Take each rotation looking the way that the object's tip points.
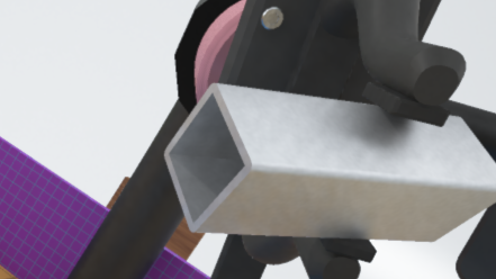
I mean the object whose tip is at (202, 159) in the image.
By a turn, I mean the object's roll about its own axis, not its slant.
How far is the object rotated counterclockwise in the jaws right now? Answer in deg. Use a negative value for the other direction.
28.6
